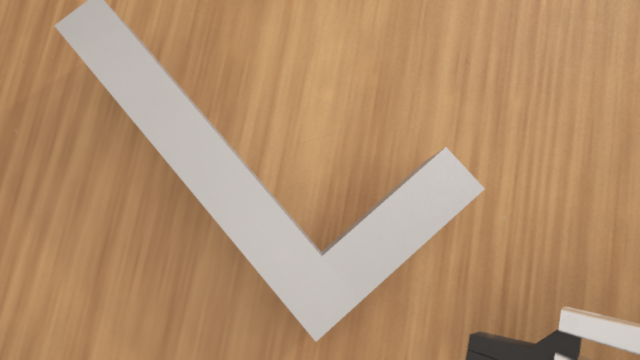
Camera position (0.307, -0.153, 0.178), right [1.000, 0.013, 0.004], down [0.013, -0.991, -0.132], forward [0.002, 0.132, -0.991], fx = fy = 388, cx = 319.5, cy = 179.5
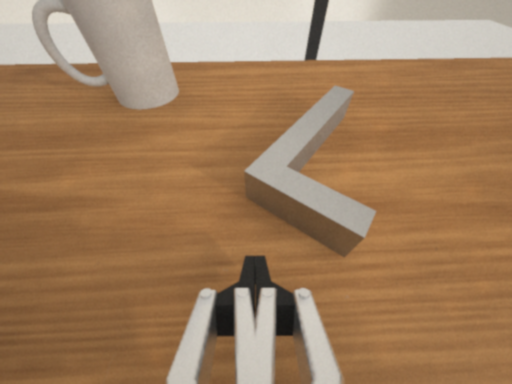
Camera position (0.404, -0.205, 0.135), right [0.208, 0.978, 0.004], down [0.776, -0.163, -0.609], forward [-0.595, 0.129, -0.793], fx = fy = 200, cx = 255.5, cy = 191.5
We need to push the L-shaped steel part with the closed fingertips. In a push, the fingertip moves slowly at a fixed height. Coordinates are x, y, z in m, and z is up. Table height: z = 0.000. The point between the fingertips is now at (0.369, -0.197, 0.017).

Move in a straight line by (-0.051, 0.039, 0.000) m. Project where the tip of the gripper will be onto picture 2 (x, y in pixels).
(292, 189)

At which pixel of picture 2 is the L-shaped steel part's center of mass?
(308, 154)

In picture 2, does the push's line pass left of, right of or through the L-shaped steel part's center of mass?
Through it

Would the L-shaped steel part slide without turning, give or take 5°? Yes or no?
Yes

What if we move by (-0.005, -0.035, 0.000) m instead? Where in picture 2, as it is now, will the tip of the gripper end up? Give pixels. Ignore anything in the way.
(193, 271)
